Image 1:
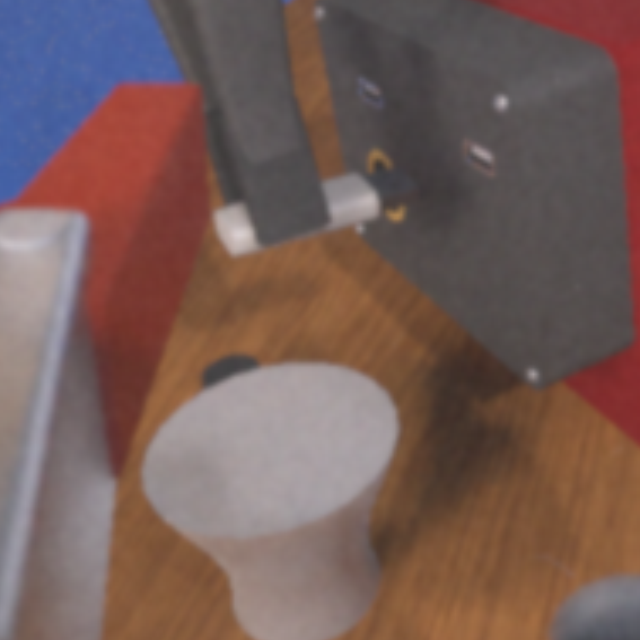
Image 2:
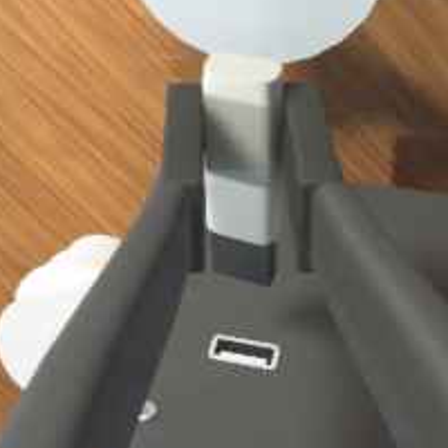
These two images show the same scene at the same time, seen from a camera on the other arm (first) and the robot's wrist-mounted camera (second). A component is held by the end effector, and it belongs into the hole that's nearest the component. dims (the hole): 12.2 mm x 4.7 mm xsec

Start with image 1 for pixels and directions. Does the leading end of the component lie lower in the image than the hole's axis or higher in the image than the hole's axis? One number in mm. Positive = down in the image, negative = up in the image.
0.0
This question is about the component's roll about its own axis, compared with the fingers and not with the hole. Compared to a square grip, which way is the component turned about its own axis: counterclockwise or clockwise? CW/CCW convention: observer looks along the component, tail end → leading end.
Clockwise
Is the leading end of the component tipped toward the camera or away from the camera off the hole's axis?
Away
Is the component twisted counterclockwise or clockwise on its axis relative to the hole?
Clockwise
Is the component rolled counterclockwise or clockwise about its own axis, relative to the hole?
Clockwise
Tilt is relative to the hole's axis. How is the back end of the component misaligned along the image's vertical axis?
Tilted up
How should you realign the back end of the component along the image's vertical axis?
Tilt it down
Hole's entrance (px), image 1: (479, 157)
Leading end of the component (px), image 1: (410, 183)
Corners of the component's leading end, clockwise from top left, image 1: (399, 165), (421, 186), (421, 202), (399, 180)
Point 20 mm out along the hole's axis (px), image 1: (411, 182)
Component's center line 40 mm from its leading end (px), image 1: (260, 223)
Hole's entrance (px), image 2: (243, 351)
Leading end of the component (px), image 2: (244, 272)
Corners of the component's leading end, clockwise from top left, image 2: (219, 257), (276, 272), (269, 288), (212, 272)
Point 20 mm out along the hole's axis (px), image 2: (244, 274)
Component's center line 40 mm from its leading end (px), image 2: (242, 107)
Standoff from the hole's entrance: 20.5 mm
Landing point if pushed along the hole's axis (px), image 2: (244, 351)
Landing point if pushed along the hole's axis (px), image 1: (479, 157)
